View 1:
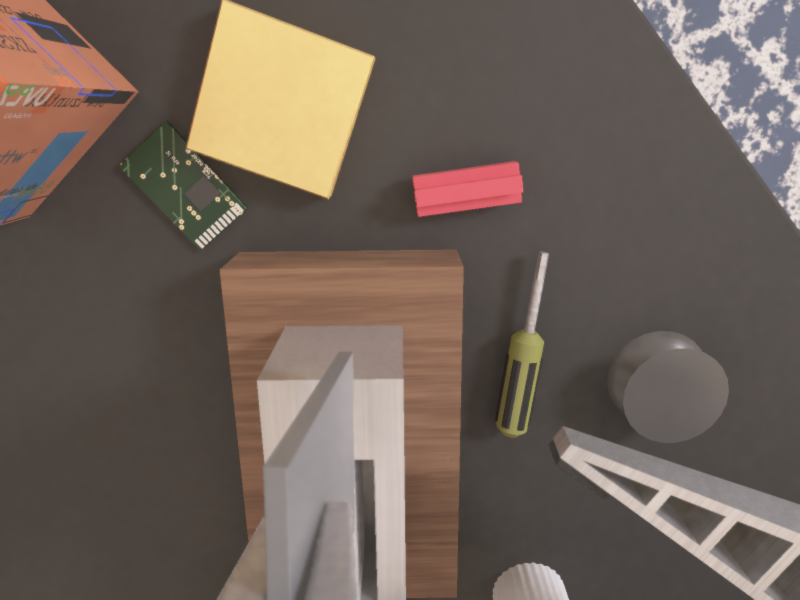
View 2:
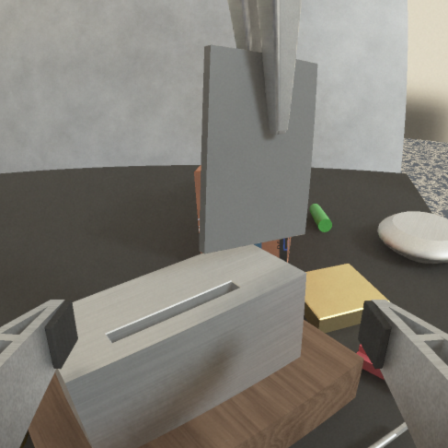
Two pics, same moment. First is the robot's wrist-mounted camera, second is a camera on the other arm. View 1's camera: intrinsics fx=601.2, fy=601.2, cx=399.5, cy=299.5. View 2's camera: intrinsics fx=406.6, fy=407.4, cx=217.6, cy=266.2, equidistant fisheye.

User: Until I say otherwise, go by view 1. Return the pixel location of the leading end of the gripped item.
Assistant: (347, 442)
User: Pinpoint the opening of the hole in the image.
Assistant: (366, 534)
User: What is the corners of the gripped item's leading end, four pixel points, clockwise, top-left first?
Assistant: (339, 351), (353, 351), (354, 529), (341, 528)
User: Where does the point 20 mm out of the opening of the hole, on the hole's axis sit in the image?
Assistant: (362, 585)
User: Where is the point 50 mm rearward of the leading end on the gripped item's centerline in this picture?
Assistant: (305, 553)
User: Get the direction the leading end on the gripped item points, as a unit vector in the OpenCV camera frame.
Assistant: [0.06, -0.16, 0.99]
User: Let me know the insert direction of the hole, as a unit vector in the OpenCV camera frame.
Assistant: [0.00, -0.30, 0.95]
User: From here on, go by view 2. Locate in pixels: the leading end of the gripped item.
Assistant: (256, 241)
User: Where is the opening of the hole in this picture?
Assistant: (176, 309)
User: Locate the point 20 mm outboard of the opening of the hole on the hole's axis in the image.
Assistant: (169, 256)
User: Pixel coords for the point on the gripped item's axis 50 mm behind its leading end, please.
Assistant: (264, 104)
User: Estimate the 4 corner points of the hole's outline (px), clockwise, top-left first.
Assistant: (105, 333), (231, 280), (240, 286), (112, 342)
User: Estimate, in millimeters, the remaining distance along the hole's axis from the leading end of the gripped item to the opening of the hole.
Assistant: 12 mm
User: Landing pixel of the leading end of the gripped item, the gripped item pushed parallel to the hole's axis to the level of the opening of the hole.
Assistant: (257, 269)
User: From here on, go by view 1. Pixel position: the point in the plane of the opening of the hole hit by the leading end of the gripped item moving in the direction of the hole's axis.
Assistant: (350, 420)
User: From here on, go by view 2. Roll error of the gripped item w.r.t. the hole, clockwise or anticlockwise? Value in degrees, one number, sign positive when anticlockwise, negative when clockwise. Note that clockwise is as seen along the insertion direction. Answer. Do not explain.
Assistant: -0.7
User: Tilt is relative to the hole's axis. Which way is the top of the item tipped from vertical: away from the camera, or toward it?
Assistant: away
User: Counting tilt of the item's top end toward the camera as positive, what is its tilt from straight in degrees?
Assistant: -7.5°
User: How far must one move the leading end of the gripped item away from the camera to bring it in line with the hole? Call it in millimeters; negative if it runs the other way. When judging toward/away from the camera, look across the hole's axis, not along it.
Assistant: -23
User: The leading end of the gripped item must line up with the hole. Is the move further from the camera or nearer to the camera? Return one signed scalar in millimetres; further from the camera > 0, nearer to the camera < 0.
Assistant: -23
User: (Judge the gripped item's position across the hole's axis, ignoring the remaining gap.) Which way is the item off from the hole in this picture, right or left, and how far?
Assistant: Right, 30 mm
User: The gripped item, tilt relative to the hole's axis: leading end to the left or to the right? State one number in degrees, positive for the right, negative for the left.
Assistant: -5.4
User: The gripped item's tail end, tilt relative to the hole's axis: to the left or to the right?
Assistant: Right
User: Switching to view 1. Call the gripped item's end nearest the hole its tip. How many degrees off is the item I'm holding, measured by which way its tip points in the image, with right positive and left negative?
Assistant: 4.3°
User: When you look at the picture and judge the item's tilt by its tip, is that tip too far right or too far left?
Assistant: The tip is too far right.
